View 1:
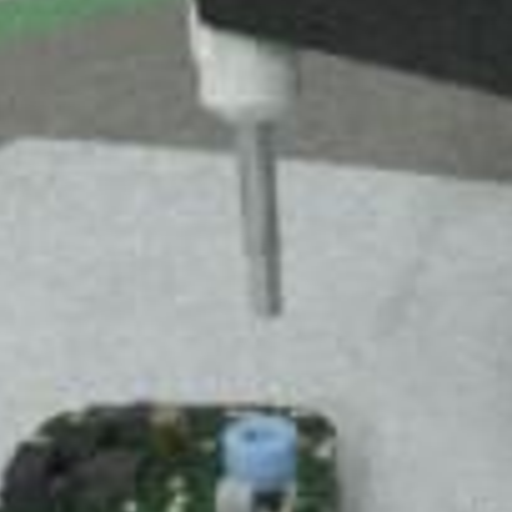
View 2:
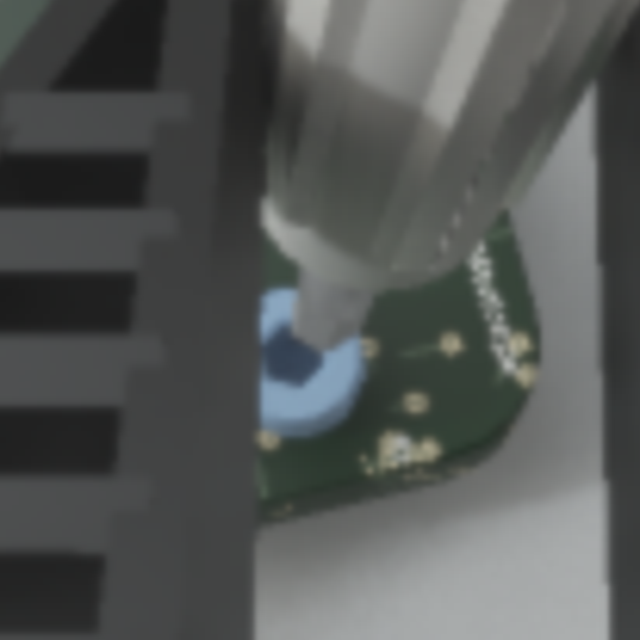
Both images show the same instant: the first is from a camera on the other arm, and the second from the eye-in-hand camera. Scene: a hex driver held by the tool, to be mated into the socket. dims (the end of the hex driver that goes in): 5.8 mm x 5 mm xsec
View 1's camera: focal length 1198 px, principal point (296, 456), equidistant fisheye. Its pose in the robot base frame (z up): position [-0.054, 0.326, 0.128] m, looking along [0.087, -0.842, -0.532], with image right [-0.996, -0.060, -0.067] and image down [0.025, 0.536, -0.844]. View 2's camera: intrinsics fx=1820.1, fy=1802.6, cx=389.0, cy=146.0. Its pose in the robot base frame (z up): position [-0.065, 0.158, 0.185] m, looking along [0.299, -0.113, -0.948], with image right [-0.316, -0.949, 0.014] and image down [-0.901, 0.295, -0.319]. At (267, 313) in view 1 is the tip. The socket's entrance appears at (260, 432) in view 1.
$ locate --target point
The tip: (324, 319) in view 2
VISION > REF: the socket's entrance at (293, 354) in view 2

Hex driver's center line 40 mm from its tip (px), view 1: (249, 68)
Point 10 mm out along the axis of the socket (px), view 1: (255, 381)
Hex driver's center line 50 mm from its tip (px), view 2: (408, 76)
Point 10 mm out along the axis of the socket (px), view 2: (289, 329)
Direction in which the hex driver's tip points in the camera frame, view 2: [-0.12, 0.35, 0.93]
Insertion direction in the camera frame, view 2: [-0.01, 0.32, 0.95]
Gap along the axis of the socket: 21 mm
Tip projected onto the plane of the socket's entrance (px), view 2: (329, 373)
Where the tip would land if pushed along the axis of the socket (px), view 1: (277, 424)
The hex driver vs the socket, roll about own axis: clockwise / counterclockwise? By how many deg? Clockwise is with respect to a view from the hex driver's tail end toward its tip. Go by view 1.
Clockwise, 15°
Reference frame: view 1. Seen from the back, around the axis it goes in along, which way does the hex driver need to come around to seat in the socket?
Counterclockwise
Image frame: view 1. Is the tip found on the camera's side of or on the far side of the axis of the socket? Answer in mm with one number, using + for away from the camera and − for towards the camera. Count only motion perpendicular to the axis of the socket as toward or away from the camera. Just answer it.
+2
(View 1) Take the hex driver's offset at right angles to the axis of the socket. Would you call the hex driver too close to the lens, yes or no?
No
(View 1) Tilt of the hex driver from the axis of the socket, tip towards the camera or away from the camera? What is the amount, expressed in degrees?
Towards, 6°
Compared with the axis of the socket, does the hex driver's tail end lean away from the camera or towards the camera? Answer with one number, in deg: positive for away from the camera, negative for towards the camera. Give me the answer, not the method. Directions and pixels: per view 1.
+6
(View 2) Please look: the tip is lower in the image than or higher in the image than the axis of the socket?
Lower
